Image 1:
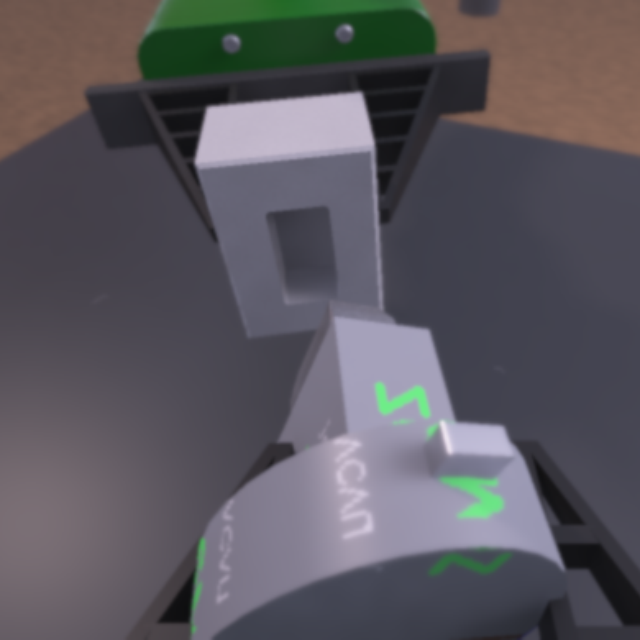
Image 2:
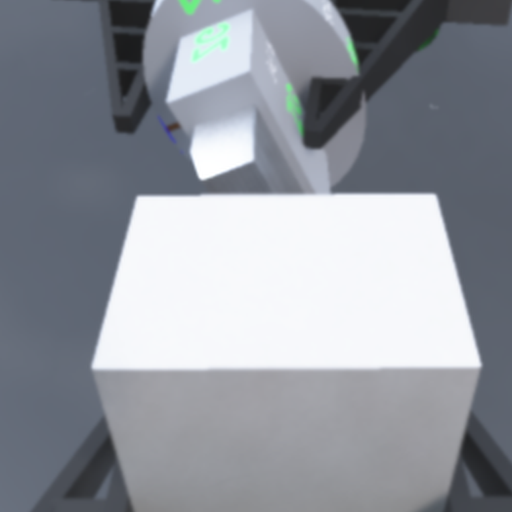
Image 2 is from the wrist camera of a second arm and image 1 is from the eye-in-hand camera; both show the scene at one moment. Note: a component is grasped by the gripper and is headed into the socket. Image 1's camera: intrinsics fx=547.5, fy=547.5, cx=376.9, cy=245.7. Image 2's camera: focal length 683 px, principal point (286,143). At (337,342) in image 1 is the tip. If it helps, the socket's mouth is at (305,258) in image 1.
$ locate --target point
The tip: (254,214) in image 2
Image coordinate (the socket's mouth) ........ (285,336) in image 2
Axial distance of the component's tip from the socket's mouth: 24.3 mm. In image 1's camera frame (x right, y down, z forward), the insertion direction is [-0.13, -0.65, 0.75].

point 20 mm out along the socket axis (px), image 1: (308,328)
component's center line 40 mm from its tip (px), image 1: (365,582)
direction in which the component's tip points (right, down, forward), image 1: [-0.15, -0.65, 0.75]
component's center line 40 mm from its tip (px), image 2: (258,86)
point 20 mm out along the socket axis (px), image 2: (286,233)
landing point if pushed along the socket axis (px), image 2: (248,335)
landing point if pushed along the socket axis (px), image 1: (328,255)

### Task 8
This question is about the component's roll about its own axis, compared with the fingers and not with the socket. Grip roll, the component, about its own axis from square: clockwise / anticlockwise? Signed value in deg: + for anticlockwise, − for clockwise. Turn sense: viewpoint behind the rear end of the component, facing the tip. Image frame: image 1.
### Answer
-23

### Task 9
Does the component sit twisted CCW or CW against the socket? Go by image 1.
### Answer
It sits twisted 23° CW.

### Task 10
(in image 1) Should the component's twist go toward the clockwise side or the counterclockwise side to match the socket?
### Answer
counterclockwise

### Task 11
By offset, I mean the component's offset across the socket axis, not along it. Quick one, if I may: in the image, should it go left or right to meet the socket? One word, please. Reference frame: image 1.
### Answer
left

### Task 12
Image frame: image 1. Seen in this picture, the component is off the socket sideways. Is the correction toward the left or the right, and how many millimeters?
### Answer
Toward the left, 5 mm

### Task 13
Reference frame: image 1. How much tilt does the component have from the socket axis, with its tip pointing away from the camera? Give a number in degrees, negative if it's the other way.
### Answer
0

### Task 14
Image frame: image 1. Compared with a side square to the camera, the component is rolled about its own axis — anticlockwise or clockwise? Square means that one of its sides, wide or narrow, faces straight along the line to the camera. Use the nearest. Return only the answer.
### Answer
clockwise

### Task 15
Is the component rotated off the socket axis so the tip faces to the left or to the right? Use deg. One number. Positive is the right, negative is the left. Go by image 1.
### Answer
-1
